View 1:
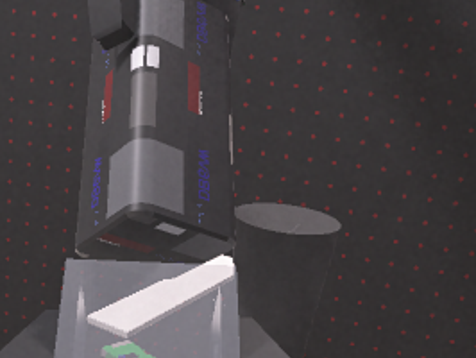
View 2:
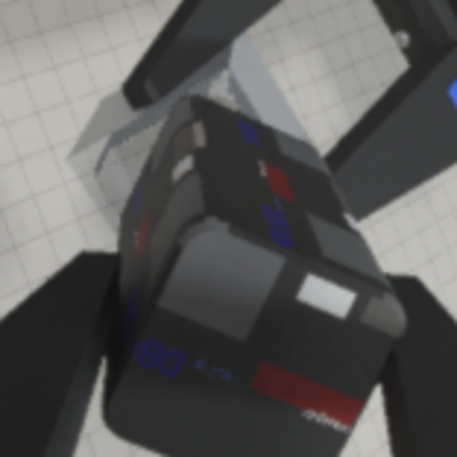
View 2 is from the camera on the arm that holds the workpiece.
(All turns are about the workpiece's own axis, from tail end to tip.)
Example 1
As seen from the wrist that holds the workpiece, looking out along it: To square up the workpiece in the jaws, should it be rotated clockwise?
no

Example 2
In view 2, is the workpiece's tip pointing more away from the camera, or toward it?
away

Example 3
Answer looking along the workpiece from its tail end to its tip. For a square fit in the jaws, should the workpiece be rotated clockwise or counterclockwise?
counterclockwise

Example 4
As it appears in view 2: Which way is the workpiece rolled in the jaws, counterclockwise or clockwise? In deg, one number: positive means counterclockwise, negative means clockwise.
-22
